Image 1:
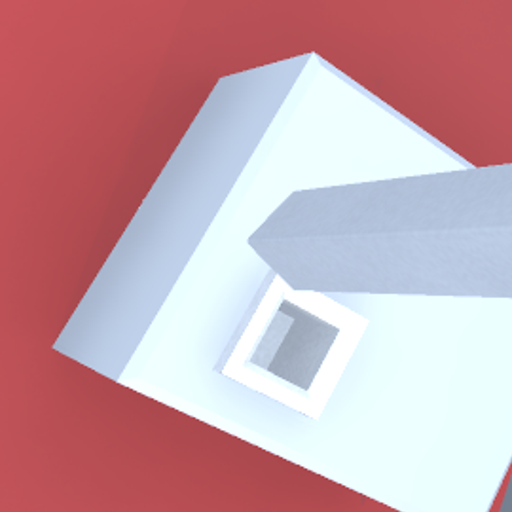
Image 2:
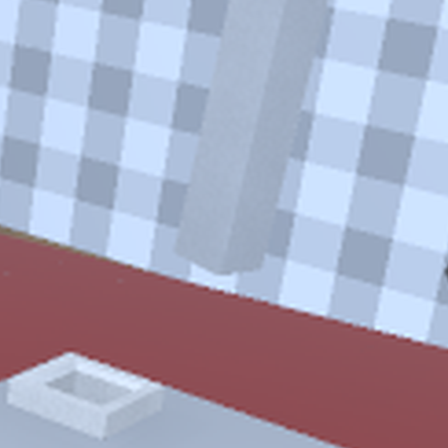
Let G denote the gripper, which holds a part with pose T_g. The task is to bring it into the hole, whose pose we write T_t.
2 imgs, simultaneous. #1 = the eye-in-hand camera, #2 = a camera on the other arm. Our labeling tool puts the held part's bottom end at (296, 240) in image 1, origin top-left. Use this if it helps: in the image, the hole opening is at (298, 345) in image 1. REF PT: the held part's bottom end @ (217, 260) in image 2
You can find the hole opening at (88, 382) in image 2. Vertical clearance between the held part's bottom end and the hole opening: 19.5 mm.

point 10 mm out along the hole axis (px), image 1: (325, 353)
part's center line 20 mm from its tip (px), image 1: (369, 237)
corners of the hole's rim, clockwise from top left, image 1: (286, 298), (343, 330), (310, 392), (251, 362)
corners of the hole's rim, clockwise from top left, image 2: (39, 380), (77, 363), (136, 384), (99, 402)
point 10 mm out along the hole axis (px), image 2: (97, 321)
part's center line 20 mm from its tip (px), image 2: (247, 134)
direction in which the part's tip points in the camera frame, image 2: [-0.14, 0.90, 0.40]
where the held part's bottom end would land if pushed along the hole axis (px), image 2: (197, 378)
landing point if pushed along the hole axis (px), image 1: (245, 237)
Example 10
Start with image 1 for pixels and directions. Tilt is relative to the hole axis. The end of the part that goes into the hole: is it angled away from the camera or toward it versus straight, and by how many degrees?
Toward the camera, 3°
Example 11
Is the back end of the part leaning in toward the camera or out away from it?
away
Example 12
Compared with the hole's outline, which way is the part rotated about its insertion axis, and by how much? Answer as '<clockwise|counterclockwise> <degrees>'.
clockwise 15
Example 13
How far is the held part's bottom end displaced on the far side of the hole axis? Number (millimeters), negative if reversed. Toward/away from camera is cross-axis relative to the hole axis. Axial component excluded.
-11.8
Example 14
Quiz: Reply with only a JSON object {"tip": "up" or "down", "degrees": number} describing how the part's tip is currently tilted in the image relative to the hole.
{"tip": "down", "degrees": 3}
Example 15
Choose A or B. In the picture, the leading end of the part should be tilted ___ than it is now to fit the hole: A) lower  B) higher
B
